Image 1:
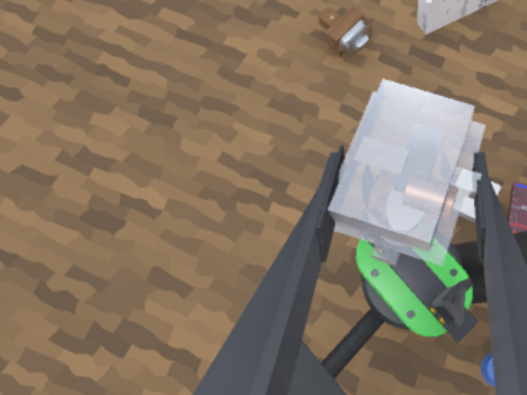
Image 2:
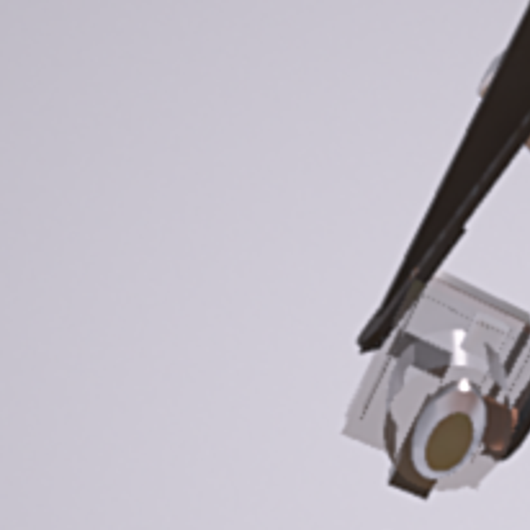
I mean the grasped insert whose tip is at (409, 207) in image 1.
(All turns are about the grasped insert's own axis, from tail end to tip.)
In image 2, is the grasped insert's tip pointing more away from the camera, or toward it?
Toward

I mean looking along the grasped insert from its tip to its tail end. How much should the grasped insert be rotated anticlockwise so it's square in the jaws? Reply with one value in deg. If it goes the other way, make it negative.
-18
